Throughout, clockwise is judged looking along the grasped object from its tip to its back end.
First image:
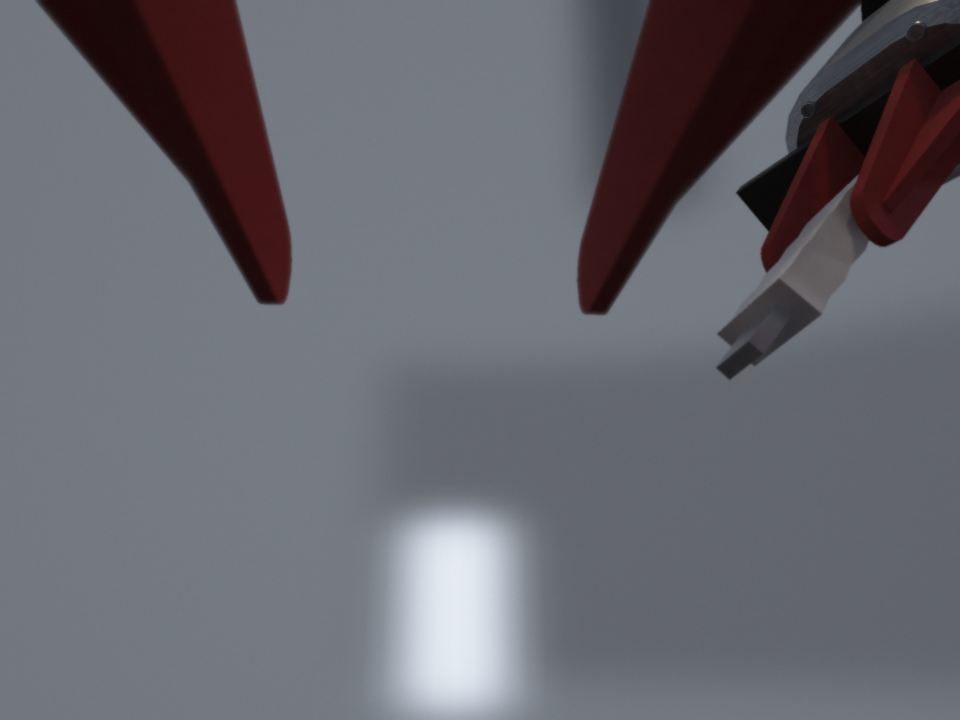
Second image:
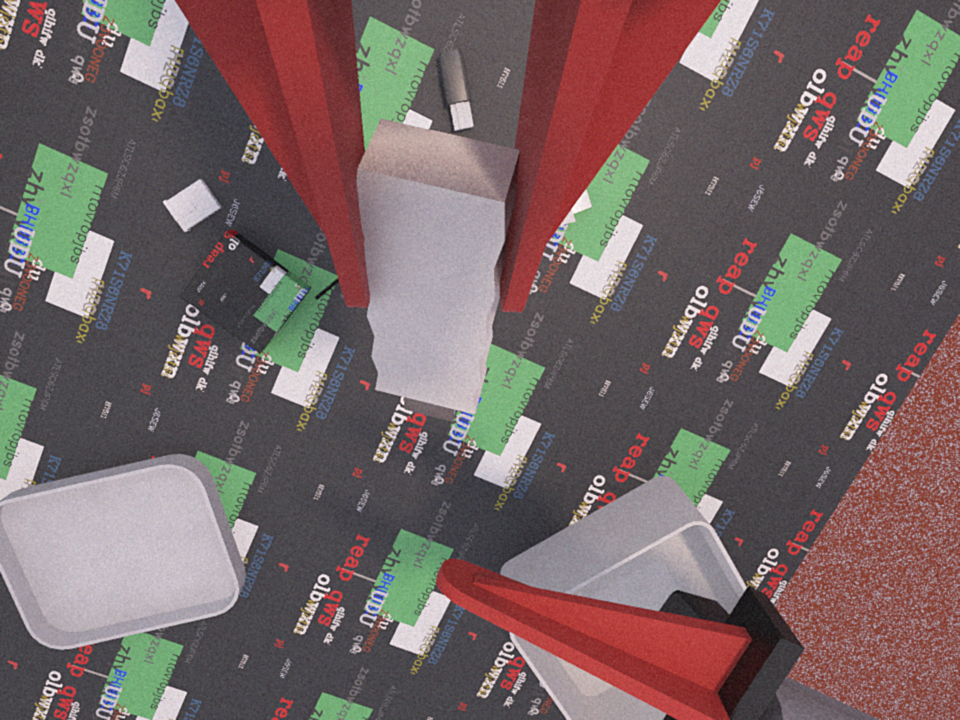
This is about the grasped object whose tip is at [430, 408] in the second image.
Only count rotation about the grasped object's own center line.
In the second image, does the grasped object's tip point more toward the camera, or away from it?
Away
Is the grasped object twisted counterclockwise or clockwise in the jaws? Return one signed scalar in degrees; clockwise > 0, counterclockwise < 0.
-13.8
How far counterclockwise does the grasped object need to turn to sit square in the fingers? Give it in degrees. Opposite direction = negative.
-13.8
